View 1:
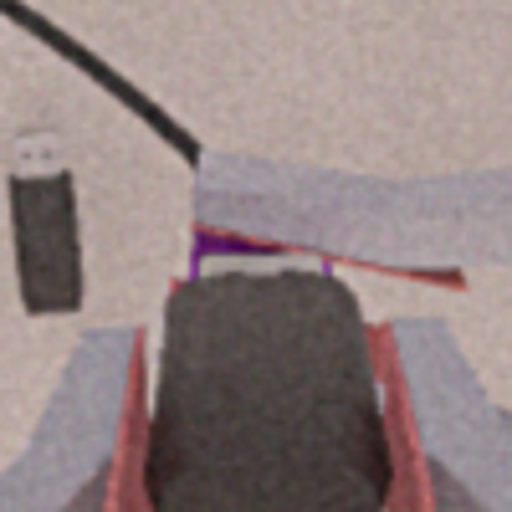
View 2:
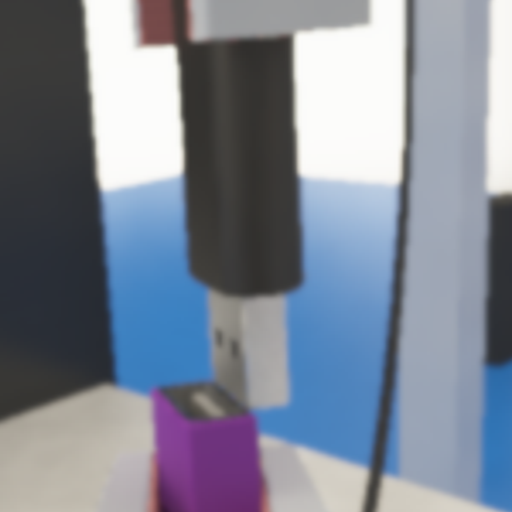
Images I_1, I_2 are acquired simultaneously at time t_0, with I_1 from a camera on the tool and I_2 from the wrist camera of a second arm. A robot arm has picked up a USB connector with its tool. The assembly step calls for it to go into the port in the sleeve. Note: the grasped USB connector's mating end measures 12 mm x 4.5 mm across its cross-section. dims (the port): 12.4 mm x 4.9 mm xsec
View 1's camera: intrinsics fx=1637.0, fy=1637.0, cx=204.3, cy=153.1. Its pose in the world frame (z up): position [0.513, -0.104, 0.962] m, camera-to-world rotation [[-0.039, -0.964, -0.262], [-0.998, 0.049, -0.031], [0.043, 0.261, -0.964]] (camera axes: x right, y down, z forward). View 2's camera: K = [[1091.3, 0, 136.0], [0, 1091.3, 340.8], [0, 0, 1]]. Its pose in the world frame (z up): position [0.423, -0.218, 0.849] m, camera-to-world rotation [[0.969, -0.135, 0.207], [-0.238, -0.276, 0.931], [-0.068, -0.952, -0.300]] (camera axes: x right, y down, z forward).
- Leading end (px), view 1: (261, 275)
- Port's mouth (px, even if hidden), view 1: (261, 325)
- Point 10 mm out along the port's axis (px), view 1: (262, 362)
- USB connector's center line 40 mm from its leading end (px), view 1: (267, 445)
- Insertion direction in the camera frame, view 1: [0.02, -0.25, 0.97]
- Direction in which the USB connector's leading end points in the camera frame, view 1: [0.02, -0.25, 0.97]
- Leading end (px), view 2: (249, 392)
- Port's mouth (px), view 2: (201, 400)
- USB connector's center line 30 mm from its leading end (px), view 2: (235, 105)
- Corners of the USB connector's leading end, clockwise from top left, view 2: (212, 381), (250, 376), (289, 404), (248, 411)
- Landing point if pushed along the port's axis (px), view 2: (249, 394)
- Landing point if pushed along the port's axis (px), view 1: (261, 275)

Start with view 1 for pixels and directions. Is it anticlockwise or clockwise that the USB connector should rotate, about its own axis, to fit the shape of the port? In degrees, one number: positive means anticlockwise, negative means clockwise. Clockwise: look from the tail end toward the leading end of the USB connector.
0

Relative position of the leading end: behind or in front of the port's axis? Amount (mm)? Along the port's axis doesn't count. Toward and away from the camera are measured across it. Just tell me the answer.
In front, 5.3 mm

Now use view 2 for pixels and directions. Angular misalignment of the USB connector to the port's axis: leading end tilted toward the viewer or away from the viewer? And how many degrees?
0°

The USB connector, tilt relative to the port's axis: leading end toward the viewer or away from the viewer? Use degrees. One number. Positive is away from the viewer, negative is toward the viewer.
0
